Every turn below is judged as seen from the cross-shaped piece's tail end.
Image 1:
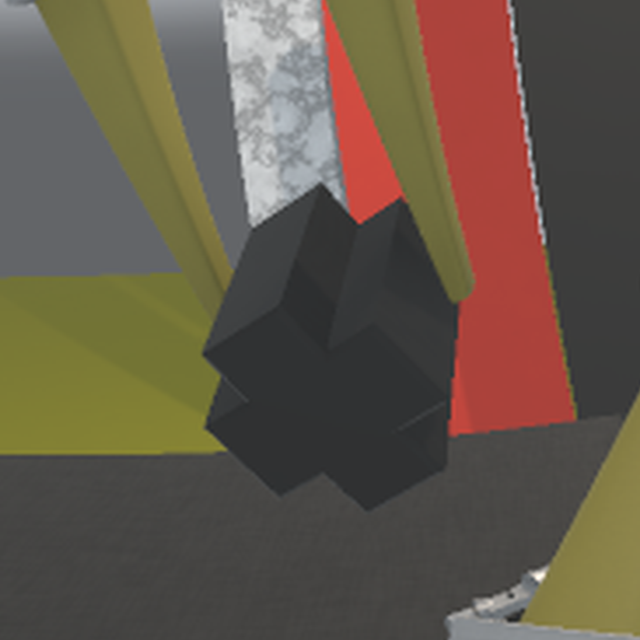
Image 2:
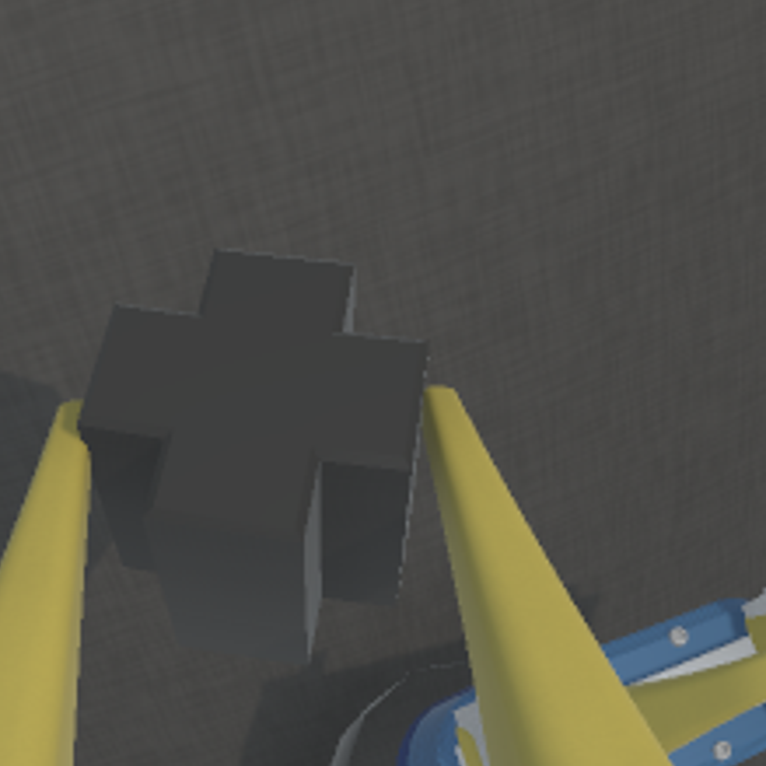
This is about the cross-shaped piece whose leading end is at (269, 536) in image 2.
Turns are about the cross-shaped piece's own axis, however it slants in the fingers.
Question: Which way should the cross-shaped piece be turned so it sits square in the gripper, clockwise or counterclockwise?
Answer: counterclockwise
